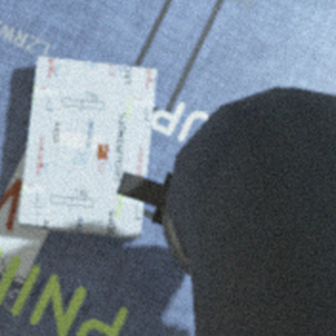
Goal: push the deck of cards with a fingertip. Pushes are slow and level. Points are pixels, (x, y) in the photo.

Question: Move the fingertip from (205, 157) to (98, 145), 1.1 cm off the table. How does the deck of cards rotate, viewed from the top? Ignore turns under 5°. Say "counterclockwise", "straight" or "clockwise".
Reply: straight
